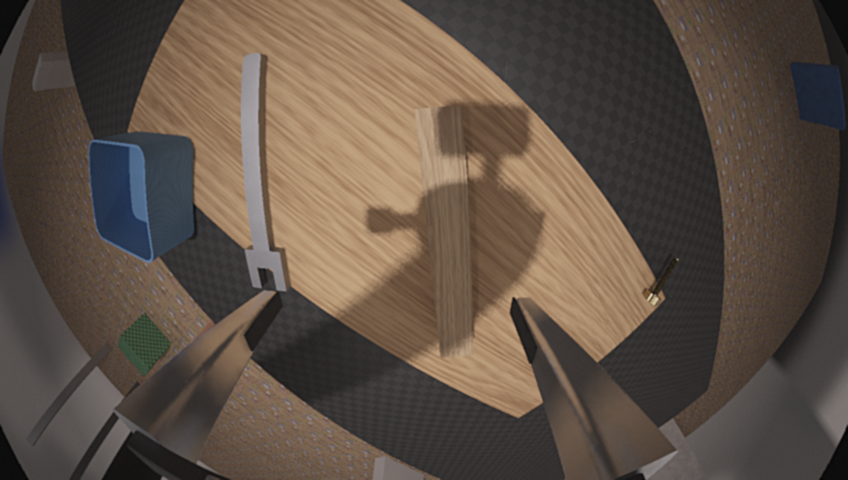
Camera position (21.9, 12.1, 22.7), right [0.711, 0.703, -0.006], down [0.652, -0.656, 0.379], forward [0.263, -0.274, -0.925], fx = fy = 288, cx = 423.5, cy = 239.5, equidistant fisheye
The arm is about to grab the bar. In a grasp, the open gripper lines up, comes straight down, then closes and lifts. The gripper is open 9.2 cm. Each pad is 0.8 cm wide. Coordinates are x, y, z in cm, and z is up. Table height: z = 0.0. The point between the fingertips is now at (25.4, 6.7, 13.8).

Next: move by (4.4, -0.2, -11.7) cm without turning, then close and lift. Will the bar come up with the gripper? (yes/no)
yes
